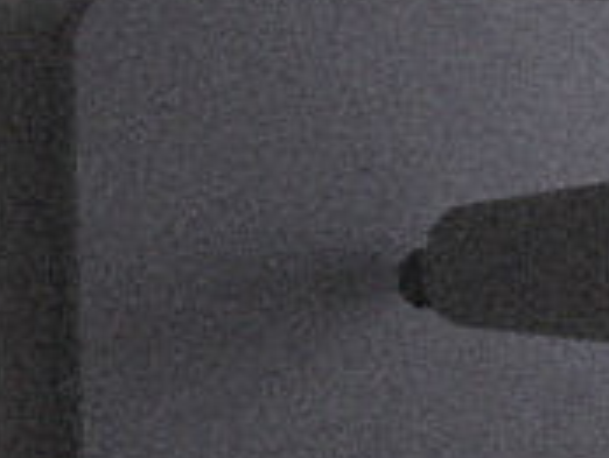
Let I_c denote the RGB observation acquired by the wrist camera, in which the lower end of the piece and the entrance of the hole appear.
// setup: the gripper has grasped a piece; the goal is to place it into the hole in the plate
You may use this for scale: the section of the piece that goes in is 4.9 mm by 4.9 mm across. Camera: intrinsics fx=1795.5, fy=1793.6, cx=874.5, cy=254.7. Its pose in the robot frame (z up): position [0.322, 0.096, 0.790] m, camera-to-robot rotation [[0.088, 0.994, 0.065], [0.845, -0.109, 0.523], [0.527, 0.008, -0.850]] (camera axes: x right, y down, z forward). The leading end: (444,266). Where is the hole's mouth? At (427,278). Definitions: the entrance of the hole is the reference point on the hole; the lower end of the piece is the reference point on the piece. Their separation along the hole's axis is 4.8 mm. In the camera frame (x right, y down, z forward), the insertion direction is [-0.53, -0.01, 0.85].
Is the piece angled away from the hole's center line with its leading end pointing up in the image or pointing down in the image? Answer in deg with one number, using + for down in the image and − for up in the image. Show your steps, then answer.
Leading end at (444,266)
30 mm back along its center line: (561,263)
If it were straight, that would be at (578,272)
The difference has a component of 7.6 px up in the image
At about 13.89 px/mm, that's 7.6 / 13.89 = 0.5 mm
Its back end leans asin(0.5 / 30) = 1° that way, so its leading end points down in the image
Answer: 1
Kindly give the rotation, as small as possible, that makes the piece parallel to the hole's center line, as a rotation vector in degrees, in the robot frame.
[-2, 1, 0]
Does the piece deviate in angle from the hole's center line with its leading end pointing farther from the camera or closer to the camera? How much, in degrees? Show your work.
If it were straight, the piece would be seen about 18° from end-on
It's seen about 16° from end-on
Its back end leans 18 - 16 = 2° closer to the camera, so its leading end points farther from the camera
Answer: farther, 2 deg
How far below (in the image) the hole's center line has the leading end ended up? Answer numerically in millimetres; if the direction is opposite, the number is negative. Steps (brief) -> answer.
Leading end at (444,266), hole at (427,278)
Gap along the axis ≈ 4.8 mm
Pushed straight in, it lands at (426,265)
Its miss has a component of 12.7 px up in the image
Scale that way ≈ 11.28 px/mm
Offset = 12.7 / 11.28 = 1.1 mm
Answer: -1.1
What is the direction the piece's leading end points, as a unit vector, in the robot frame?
[0.03, 0.04, -1.00]
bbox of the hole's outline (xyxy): [397, 248, 456, 308]
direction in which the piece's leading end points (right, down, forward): [-0.49, 0.01, 0.87]
